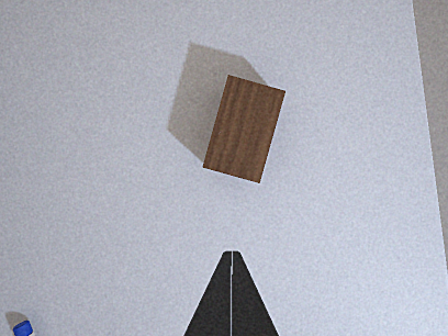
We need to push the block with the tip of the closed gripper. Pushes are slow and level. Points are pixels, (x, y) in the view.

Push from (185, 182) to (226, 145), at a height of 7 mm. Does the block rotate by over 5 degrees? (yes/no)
no
